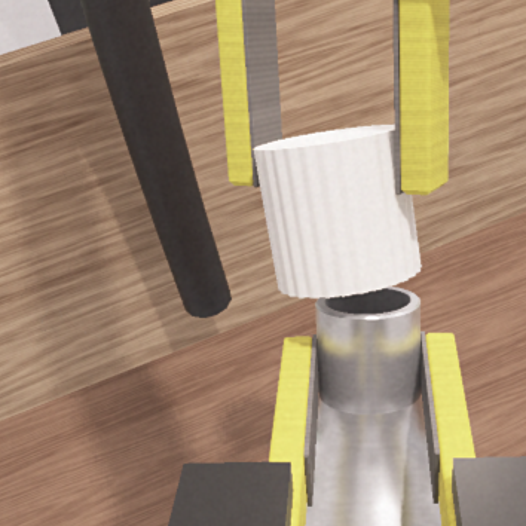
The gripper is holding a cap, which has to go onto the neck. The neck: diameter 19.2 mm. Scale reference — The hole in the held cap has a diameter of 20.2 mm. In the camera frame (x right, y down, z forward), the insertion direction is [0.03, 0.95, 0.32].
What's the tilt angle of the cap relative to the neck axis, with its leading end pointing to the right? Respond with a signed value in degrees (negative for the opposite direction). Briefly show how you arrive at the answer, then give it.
Leading end at [349, 276]
20 mm back along its center line: [332, 167]
If it were straight, that would be at [346, 166]
The difference has a component of 13.5 px to the left
At about 5.71 px/mm, that's 13.5 / 5.71 = 2.4 mm
Its tail end leans asin(2.4 / 20) = 7° that way, so its leading end points to the right
Answer: 7
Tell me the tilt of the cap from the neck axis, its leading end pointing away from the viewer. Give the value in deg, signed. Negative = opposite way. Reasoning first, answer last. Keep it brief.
If it were straight, the cap would be seen about 74° from end-on
It's seen about 76° from end-on
Its tail end leans 76 - 74 = 2° away from the viewer, so its leading end points toward the viewer
Answer: -2
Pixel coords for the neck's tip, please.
[367, 300]
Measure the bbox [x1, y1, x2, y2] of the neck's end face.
[315, 284, 420, 317]
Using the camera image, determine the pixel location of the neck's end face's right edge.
[420, 298]
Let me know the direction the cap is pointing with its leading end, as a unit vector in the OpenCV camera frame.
[0.15, 0.95, 0.27]
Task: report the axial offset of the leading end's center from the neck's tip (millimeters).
4.2 mm
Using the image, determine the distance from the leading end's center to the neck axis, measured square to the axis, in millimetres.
3.4 mm
